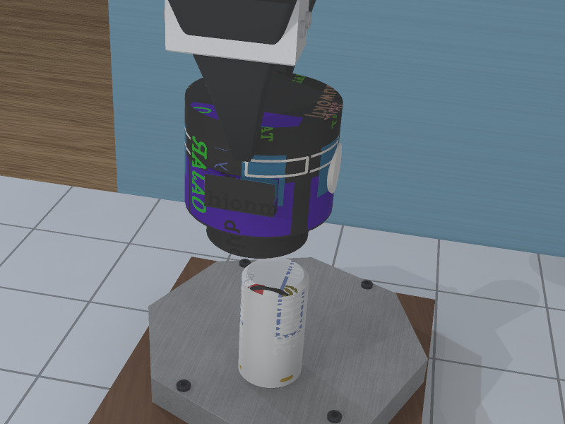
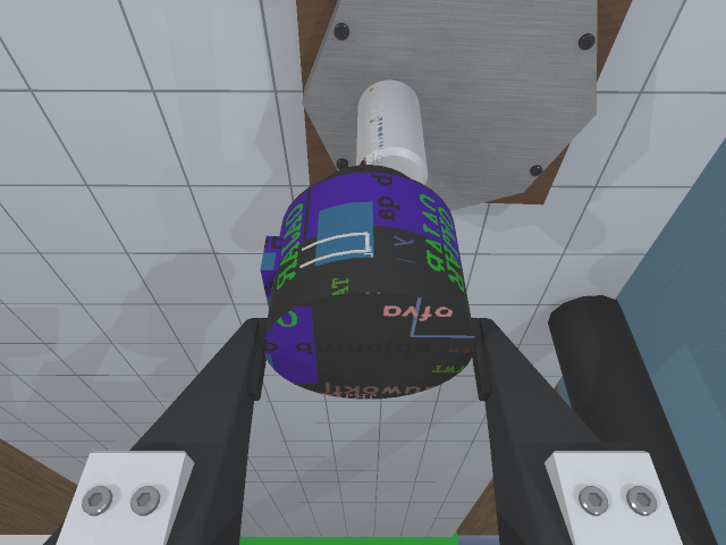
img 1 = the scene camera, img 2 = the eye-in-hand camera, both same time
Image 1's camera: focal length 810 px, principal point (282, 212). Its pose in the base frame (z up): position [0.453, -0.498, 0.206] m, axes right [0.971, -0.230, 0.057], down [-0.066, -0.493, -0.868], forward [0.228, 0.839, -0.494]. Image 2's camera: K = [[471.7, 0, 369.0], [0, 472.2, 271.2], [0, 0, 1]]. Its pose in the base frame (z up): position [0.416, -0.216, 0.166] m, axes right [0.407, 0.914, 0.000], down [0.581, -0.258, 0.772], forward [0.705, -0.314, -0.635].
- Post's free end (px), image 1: (275, 272)
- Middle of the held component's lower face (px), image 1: (257, 231)
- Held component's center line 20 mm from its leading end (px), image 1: (259, 181)
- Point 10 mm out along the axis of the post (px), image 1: (277, 250)
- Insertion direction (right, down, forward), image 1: [-0.06, 0.87, 0.49]
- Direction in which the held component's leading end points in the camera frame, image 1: [-0.06, 0.87, 0.48]
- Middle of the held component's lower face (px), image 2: (367, 210)
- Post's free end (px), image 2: (391, 180)
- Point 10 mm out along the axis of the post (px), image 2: (392, 199)
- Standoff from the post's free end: 21.9 mm
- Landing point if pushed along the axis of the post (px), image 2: (367, 166)
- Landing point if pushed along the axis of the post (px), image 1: (254, 282)
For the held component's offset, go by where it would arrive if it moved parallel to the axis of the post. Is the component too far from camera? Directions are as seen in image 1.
No
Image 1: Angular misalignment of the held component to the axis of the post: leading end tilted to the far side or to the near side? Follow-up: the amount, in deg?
1° to the near side
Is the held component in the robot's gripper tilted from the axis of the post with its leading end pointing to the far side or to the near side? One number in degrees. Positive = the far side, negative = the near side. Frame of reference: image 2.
0
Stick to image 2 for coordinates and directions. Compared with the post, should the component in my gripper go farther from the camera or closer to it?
It should go farther from the camera.
